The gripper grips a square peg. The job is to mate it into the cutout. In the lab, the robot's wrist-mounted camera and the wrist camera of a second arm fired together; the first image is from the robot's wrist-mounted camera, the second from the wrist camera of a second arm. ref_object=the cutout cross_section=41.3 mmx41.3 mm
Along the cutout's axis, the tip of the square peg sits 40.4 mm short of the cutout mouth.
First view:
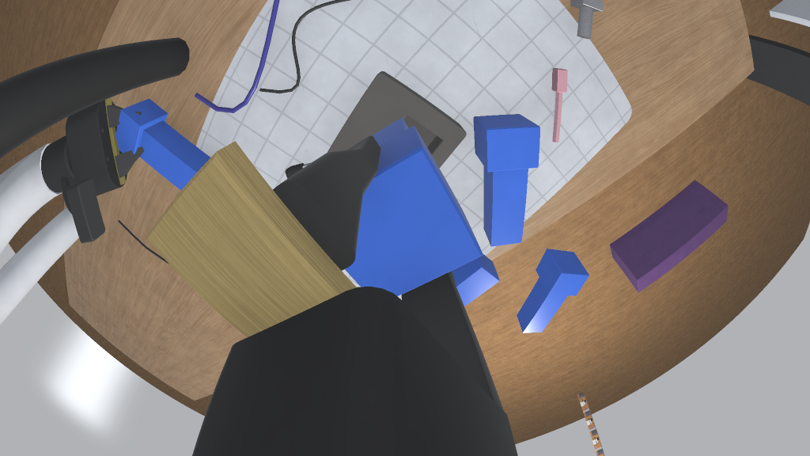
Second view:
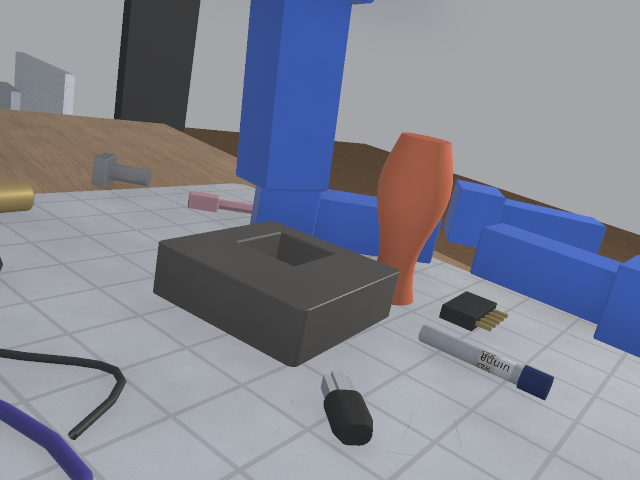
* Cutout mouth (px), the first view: x=412, y=144
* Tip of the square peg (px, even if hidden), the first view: x=394, y=148
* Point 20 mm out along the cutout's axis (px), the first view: x=413, y=151
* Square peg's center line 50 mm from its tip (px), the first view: x=394, y=167
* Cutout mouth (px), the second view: x=287, y=247
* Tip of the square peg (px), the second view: x=280, y=184
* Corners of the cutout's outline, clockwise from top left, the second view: x=237, y=241, x=281, y=232, x=334, y=253, x=294, y=265
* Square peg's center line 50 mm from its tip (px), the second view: x=291, y=89
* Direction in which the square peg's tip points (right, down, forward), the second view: [-0.12, 0.96, 0.26]
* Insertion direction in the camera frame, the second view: [-0.19, 0.94, 0.28]
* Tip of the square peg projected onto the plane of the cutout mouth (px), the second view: x=268, y=253
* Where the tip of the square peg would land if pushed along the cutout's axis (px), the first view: x=394, y=134
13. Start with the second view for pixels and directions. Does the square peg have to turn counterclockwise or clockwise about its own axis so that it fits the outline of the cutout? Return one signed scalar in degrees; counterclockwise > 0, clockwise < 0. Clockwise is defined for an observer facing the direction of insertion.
24
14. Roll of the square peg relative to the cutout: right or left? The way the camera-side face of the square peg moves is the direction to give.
Left
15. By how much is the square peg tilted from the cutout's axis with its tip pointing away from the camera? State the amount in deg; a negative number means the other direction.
-1
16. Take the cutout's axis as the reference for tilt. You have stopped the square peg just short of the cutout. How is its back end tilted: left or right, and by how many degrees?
Left, 4°
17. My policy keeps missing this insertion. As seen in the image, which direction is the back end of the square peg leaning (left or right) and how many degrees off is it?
Left, 4 degrees
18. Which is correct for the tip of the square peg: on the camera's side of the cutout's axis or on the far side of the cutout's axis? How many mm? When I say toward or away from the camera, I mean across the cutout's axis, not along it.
Camera's side, 16.3 mm
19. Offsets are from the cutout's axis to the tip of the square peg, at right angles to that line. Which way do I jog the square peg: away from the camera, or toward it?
away
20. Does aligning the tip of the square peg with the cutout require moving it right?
Yes
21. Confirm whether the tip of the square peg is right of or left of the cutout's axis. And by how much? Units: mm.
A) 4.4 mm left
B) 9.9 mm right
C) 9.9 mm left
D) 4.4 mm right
C
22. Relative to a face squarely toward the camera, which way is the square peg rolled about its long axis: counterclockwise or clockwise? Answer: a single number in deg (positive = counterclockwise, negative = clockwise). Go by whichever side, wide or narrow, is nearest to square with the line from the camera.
29
